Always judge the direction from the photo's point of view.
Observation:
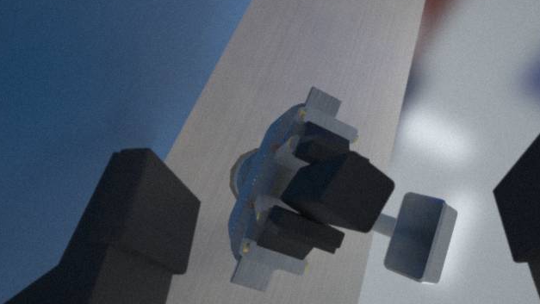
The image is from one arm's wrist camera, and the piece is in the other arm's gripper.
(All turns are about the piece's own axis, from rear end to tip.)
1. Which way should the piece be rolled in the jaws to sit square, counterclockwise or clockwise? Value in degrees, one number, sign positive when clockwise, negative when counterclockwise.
-13
